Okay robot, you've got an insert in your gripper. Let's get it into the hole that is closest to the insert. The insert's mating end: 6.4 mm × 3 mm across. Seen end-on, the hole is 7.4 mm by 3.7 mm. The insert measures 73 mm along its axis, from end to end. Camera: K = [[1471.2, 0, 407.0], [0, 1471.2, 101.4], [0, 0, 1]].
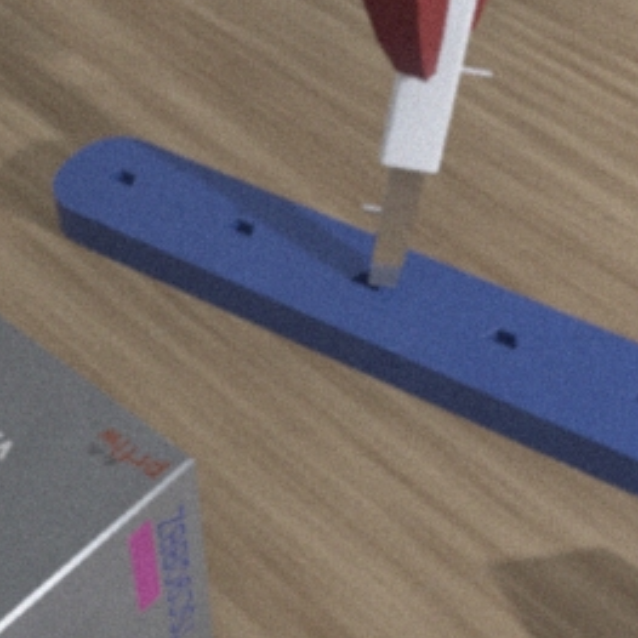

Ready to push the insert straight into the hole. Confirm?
Not yet. Tilt the insert's upper end 10° left and 18° towards the camera, pivoting on its tip. Turn it 29° clockwise, as seen from its upper end. Move the insert 3.3 mm left and 1.8 mm away from the camera. Then slide it straight in.
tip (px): (382, 283)
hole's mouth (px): (367, 279)
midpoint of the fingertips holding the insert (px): (436, 52)
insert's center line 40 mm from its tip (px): (417, 120)
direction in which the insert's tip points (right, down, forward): [-0.20, 0.92, 0.35]
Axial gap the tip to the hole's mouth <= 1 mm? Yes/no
yes
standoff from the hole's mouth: 0.9 mm
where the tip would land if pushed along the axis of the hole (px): (382, 285)
